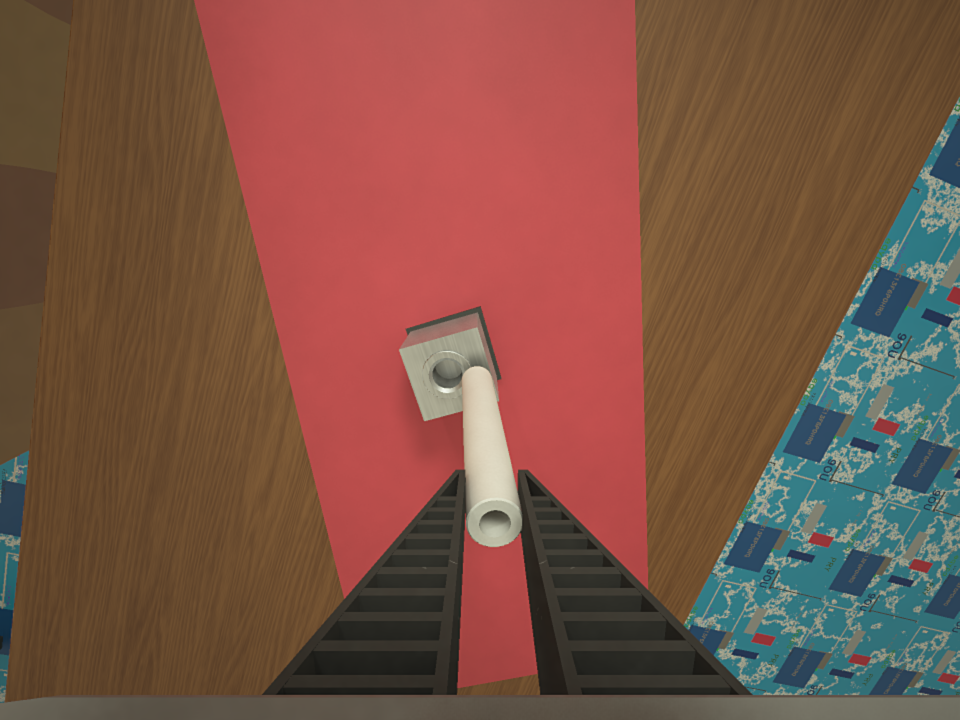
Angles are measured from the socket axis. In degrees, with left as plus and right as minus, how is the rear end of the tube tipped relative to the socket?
-3°

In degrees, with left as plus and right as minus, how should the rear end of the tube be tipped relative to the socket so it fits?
+3°

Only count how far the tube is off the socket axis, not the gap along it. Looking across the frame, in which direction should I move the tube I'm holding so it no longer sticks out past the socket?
To the left.

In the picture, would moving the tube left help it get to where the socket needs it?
Yes

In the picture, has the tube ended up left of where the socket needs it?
No
